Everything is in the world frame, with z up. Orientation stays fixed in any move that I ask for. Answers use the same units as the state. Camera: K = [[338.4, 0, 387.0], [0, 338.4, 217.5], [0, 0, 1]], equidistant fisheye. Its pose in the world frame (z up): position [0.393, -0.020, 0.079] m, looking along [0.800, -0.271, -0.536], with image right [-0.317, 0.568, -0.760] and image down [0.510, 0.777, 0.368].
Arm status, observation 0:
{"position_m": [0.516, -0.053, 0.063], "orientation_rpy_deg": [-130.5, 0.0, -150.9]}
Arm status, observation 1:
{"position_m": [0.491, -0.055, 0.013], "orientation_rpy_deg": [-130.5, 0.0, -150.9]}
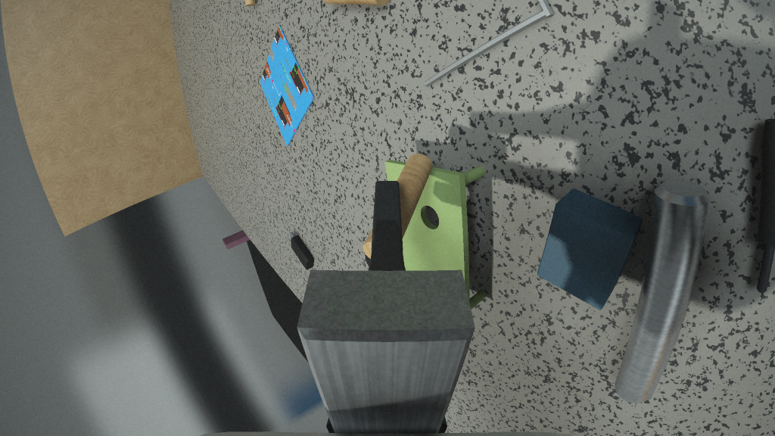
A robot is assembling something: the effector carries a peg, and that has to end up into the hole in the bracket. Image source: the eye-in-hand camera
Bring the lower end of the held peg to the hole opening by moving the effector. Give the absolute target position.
[0.511, -0.038, 0.010]
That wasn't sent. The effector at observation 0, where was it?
[0.516, -0.053, 0.063]
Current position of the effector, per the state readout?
[0.491, -0.055, 0.013]
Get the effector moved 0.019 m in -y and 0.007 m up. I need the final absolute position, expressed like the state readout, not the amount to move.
[0.491, -0.074, 0.020]
